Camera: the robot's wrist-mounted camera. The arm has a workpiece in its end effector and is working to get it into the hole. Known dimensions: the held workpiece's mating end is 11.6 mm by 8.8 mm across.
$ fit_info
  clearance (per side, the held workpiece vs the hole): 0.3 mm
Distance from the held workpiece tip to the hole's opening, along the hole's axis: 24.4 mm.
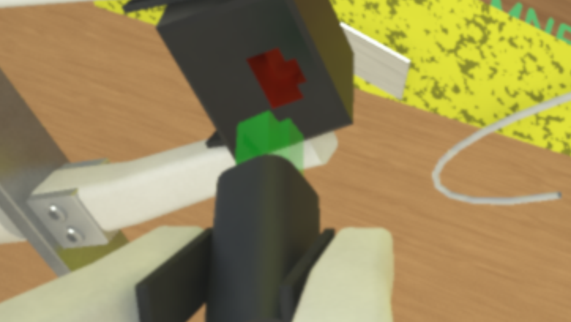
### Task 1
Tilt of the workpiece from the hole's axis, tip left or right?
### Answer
Left
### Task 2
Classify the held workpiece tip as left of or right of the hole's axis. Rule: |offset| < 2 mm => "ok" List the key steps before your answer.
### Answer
Tip at (271,137), hole at (275,78)
Gap along the axis ≈ 24.4 mm
Pushed straight in, it lands at (280,83)
Its miss has a component of 6.1 px right
Scale that way ≈ 4.93 px/mm
Offset = 6.1 / 4.93 = 1.2 mm
Answer: ok
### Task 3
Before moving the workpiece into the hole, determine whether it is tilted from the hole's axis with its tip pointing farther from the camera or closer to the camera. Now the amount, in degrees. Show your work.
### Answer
If it were straight, the workpiece would be seen about 29° from end-on
It's seen about 39° from end-on
Its tail end leans 39 - 29 = 10° farther from the camera, so its tip points closer to the camera
Answer: Closer, 10°
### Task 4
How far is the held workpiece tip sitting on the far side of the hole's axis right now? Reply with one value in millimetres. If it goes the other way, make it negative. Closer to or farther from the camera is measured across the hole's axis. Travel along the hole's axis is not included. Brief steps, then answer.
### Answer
Tip at (271,137), hole at (275,78)
Gap along the axis ≈ 24.4 mm
Pushed straight in, it lands at (280,83)
Its miss has a component of 3.6 px farther from the camera
Scale that way ≈ 4.27 px/mm
Offset = 3.6 / 4.27 = 0.8 mm
Answer: 0.8
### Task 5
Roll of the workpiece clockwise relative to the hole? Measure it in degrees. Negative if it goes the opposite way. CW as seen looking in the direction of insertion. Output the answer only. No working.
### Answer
-6
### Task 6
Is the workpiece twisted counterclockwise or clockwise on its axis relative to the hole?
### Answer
Counterclockwise
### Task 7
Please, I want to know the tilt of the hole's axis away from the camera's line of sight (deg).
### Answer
25°
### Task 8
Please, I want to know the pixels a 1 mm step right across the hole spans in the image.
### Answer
4.9
